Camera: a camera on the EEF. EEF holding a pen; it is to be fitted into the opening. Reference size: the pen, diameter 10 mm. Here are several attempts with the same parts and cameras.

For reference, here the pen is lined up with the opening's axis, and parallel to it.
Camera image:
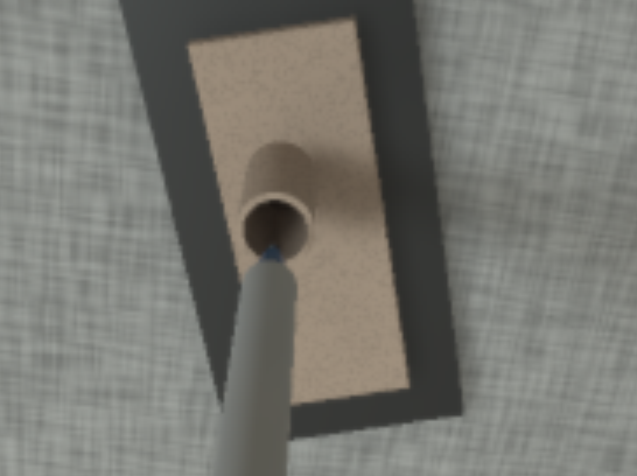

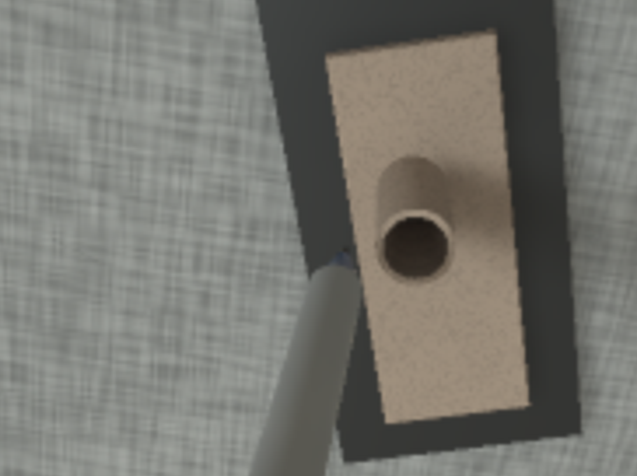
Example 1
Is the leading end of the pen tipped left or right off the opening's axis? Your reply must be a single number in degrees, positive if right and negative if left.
+4
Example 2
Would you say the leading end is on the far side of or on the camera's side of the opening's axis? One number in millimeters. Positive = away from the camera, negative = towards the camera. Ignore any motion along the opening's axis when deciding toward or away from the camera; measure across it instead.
0.0
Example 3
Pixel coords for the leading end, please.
(345, 249)

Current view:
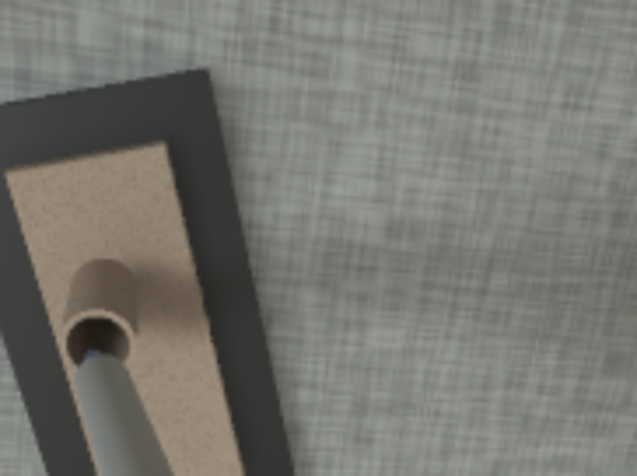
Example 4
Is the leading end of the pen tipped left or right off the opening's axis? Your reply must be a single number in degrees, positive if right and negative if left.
-8
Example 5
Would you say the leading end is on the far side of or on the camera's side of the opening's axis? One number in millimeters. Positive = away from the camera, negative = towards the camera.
-4.9
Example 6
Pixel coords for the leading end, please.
(90, 349)

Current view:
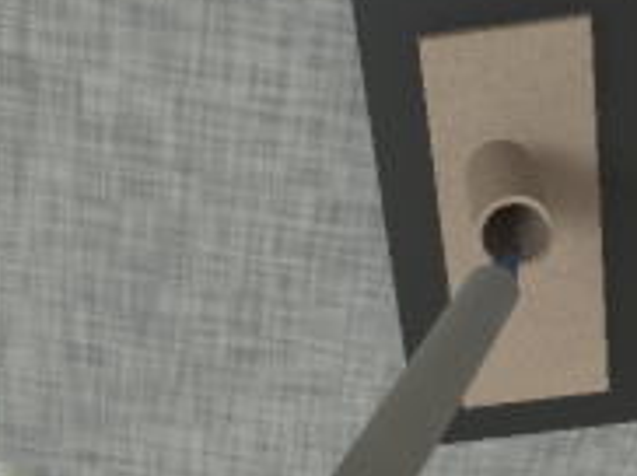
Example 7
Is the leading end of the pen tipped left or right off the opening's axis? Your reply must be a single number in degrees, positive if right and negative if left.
+17
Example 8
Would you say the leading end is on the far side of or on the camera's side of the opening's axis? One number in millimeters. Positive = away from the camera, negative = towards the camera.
0.0
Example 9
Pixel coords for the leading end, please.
(518, 247)

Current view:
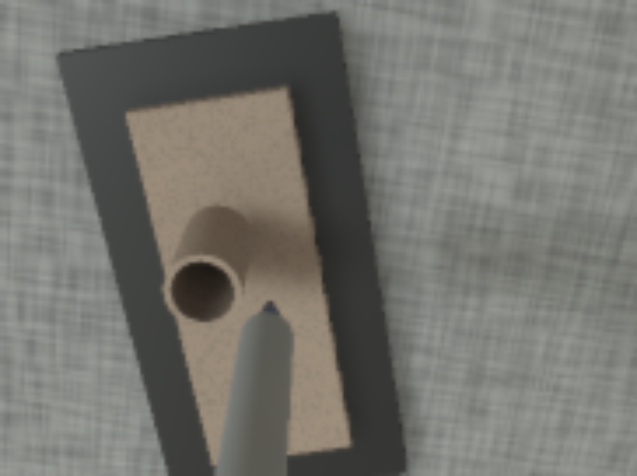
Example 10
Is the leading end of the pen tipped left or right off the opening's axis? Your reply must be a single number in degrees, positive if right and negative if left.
-1
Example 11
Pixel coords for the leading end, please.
(271, 302)

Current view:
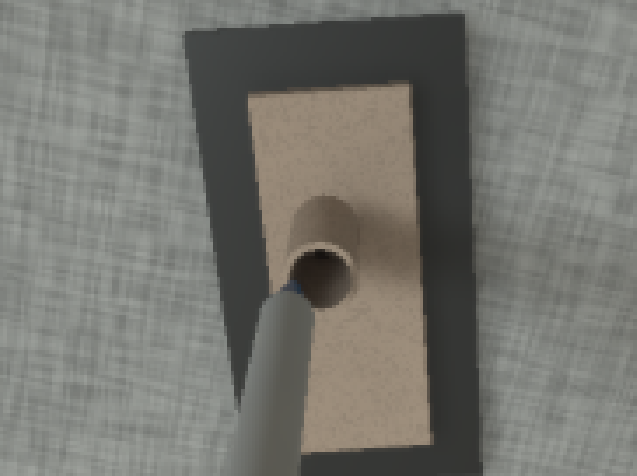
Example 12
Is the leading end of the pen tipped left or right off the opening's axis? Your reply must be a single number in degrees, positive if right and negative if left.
0
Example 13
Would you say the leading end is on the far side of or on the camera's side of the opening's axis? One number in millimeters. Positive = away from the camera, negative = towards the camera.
-2.3
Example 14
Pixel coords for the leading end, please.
(293, 278)

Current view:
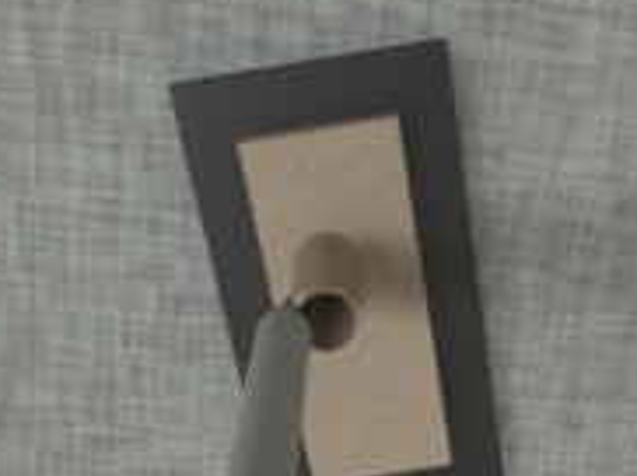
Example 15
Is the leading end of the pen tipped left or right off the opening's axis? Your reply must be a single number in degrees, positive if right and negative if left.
+1
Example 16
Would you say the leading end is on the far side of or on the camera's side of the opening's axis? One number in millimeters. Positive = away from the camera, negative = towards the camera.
-6.7
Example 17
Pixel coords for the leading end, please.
(289, 298)

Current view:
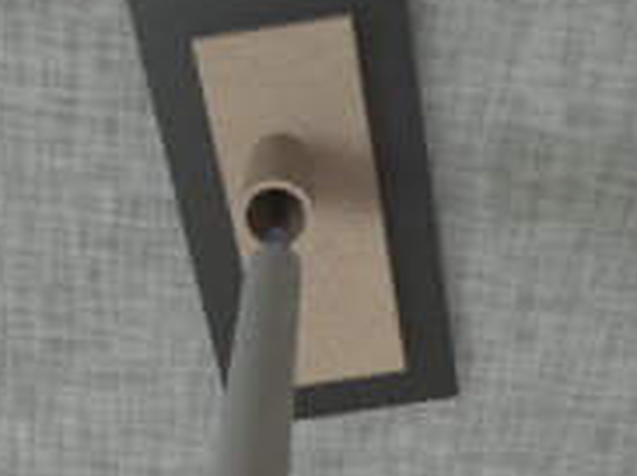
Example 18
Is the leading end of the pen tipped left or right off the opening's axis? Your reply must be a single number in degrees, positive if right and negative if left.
0
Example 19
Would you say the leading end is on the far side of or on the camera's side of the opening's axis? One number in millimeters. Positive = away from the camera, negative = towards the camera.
-6.0
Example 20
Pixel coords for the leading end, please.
(278, 224)
